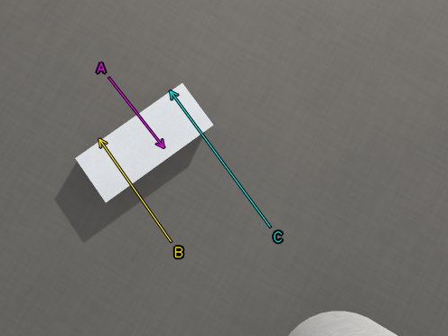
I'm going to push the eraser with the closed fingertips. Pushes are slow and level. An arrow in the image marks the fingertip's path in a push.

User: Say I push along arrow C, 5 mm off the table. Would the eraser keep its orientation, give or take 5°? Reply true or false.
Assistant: false
